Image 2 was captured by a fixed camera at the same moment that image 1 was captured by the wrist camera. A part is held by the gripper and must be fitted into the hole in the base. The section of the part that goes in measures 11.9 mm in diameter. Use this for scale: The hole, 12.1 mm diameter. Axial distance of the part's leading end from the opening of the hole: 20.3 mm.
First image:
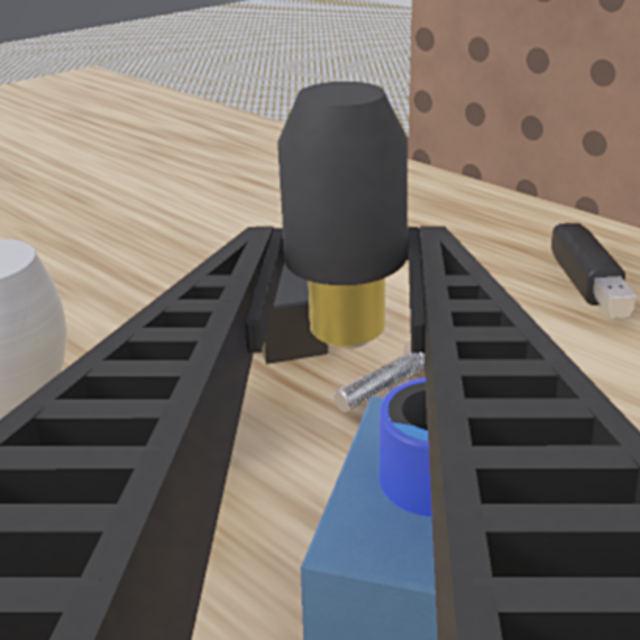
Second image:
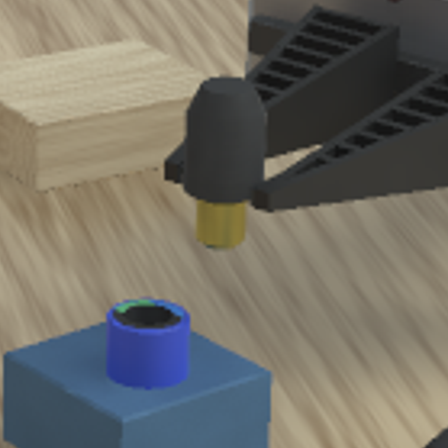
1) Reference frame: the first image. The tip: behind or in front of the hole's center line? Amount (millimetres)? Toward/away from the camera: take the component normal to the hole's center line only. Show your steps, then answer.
The first image: tip at x=348, y=334, hole at x=436, y=410
The second image: tip at x=219, y=243, hole at x=148, y=314
Let g be the gap along the axis, d the offset away from the first image's camera, and s the offset to the right in the first image
s ≈ -14.8 mm
In the first image it looks 10.9 mm out along the axis: 0.79 g + 0.61 d + 0.04 s = 10.9
In the second image it looks 17.3 mm out along the axis: 0.91 g - 0.32 d + 0.25 s = 17.3
Solving: g = 20.4 mm, d = -7.6 mm
Final answer: in front, 7.6 mm
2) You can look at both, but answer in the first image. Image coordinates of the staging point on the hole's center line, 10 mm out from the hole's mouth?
x=437, y=362
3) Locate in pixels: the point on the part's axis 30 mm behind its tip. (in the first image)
x=343, y=156
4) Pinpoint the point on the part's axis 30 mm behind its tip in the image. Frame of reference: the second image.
x=225, y=124
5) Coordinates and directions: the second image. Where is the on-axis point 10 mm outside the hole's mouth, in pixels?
x=149, y=276
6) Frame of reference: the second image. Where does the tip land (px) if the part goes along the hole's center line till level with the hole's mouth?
x=217, y=321
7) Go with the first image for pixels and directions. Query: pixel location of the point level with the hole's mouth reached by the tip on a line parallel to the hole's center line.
x=349, y=437
